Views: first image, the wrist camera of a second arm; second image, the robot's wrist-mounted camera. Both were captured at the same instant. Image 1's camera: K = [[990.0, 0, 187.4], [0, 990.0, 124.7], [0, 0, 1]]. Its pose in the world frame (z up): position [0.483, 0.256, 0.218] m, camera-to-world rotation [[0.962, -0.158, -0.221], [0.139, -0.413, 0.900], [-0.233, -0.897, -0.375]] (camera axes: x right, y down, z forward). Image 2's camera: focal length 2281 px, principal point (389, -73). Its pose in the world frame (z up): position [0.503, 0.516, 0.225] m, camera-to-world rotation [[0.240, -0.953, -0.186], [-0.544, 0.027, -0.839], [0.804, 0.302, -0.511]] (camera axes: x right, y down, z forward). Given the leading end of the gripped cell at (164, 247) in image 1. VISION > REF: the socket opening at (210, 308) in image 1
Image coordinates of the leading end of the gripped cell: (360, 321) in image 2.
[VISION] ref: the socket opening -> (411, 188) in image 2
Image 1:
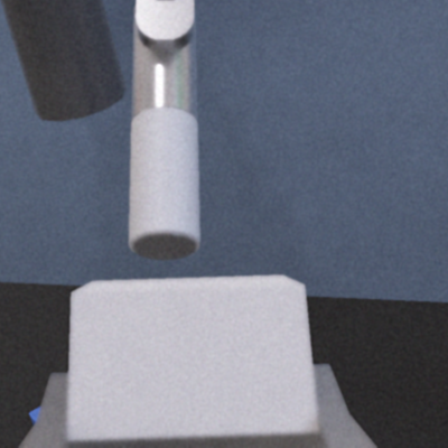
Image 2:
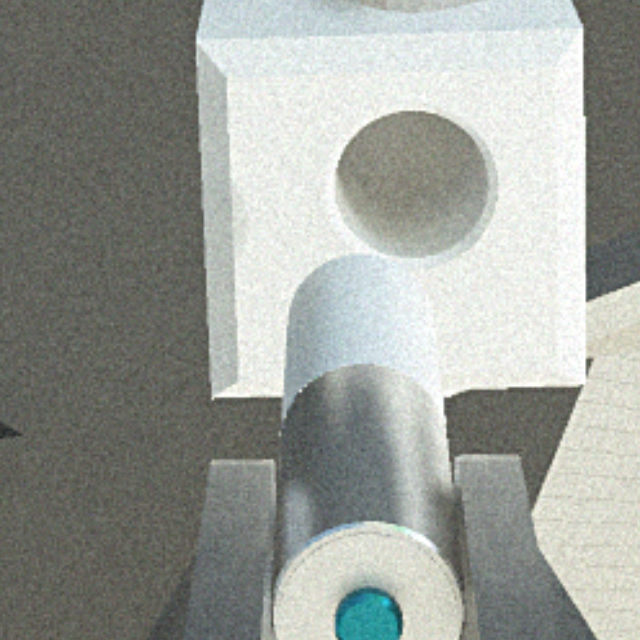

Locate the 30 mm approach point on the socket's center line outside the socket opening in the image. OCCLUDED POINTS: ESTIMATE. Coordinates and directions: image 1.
(201, 122)

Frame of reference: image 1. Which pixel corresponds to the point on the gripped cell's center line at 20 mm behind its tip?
(164, 131)

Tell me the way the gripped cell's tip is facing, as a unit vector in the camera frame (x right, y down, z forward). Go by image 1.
[0.01, 0.86, -0.52]

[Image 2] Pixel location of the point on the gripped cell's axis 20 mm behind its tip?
(363, 433)

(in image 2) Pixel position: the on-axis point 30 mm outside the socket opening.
(429, 338)

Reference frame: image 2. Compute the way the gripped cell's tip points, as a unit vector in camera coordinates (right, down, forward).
[-0.02, -0.19, 0.98]

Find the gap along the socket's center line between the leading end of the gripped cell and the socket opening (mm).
11.2 mm

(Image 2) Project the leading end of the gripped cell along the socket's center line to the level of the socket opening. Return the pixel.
(357, 266)

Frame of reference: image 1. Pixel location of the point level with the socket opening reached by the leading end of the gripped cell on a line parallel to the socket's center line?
(166, 320)

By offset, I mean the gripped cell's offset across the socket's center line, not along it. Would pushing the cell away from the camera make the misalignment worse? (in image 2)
Yes

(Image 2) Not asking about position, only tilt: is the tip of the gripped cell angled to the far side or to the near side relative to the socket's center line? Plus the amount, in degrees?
Far side, 1°
